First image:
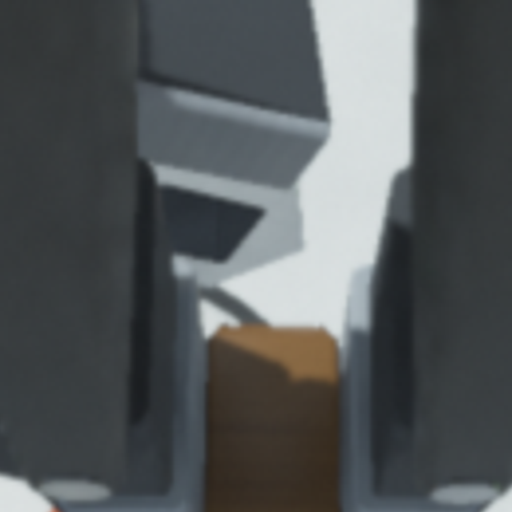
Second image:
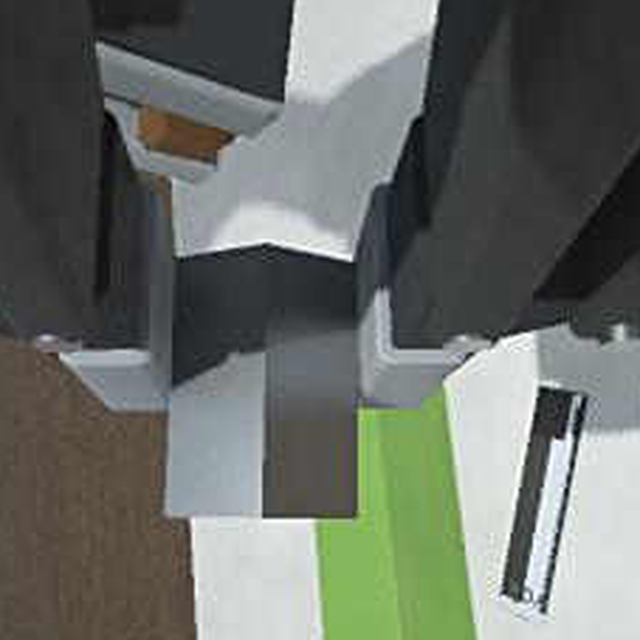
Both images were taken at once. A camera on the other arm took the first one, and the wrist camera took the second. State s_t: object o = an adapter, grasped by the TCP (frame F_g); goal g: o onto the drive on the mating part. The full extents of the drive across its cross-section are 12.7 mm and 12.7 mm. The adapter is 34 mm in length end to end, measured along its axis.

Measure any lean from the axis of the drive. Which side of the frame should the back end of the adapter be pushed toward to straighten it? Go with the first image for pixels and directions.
Right

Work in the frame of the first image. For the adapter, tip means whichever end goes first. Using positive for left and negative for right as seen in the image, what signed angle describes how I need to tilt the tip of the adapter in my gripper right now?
3°

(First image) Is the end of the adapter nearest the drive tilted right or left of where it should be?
right

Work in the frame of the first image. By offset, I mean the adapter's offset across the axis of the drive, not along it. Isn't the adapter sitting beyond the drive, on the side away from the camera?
Yes

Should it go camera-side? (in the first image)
Yes.

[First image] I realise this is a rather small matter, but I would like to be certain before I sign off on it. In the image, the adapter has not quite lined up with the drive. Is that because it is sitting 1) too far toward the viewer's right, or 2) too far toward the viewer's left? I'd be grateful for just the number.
2

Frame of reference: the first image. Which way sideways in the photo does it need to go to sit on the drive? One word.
right

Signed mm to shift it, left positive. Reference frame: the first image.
-8.7 mm
